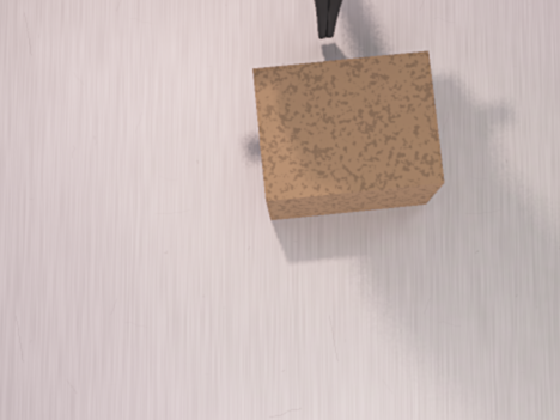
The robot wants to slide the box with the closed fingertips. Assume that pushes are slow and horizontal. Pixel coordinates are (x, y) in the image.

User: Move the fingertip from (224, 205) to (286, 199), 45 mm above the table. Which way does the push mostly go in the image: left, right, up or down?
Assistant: right

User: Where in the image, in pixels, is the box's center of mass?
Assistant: (344, 140)

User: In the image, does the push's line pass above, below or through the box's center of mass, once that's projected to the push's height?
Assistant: Below it

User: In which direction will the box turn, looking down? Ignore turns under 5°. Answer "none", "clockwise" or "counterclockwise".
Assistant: counterclockwise
